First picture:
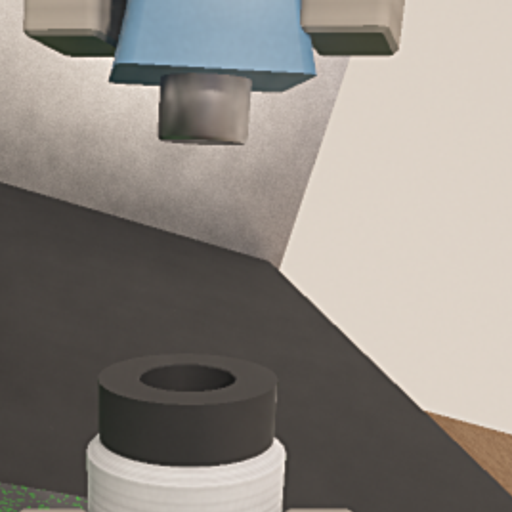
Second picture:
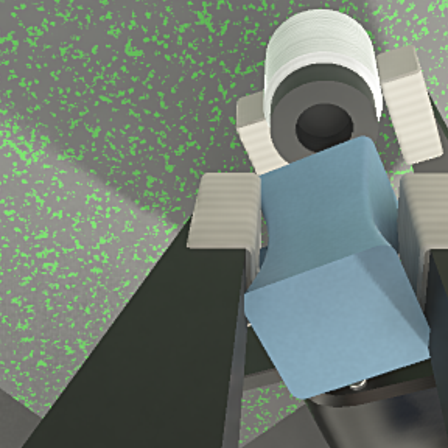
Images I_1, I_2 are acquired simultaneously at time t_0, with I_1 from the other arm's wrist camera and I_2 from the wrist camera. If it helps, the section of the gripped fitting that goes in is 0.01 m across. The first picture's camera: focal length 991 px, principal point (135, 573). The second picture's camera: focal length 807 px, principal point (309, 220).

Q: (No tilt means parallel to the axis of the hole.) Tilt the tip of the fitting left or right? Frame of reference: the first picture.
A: Right
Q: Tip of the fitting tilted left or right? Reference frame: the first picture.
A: Left
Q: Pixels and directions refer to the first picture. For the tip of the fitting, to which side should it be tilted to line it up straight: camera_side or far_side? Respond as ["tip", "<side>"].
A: ["tip", "far_side"]
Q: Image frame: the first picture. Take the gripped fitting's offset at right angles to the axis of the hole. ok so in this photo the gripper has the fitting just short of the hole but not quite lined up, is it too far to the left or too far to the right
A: too far to the right
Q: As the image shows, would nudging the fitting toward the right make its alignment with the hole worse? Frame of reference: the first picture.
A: Yes
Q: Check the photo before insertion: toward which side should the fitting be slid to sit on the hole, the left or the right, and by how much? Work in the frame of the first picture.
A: The left, 1.0 mm
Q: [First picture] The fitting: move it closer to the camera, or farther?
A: Closer
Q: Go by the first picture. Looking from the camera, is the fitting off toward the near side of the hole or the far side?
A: Far side
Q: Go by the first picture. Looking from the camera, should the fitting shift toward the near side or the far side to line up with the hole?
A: Near side
